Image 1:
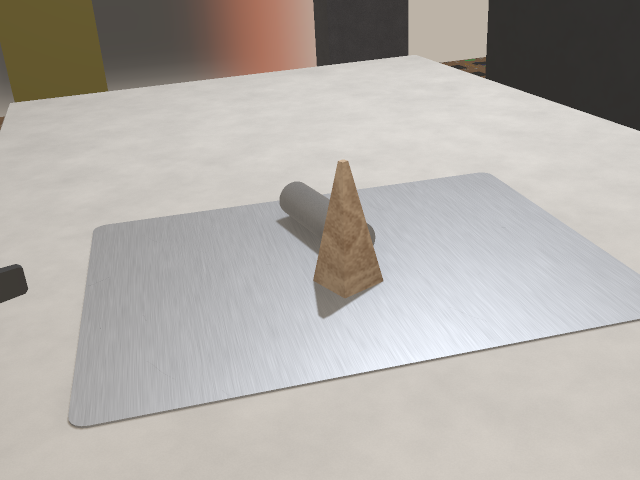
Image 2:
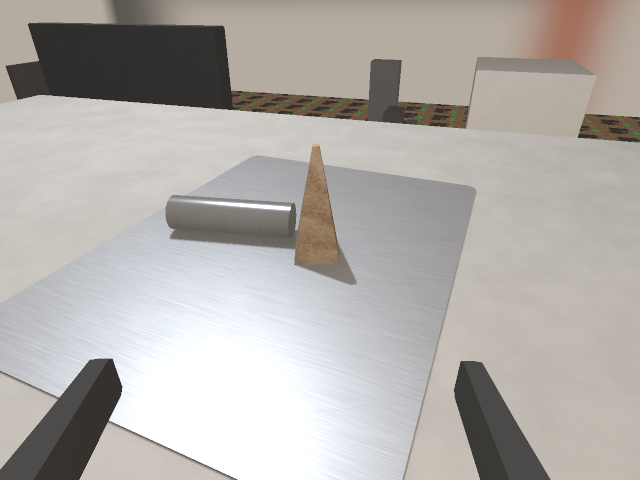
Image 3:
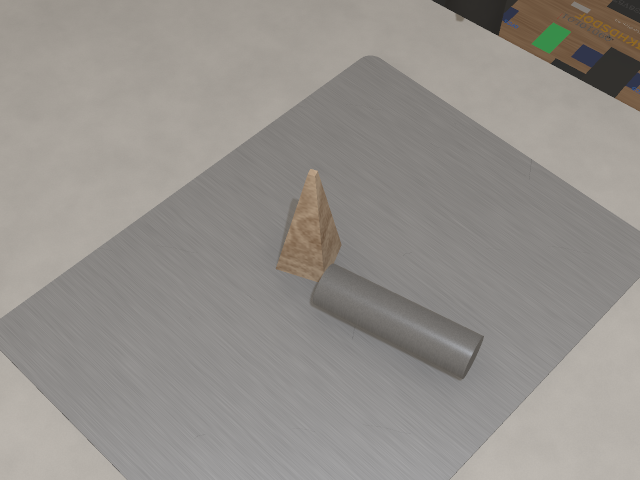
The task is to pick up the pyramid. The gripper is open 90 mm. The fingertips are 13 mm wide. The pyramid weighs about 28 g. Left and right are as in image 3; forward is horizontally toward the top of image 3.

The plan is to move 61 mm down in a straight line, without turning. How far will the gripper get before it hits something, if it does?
All the way
